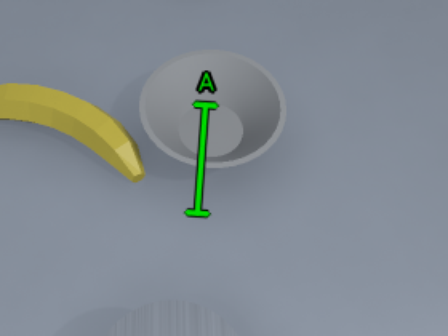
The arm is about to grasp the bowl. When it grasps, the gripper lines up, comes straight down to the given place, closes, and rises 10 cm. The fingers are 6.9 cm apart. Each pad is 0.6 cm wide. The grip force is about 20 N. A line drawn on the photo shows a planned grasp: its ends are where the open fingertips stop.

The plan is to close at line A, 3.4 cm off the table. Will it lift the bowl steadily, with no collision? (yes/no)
no
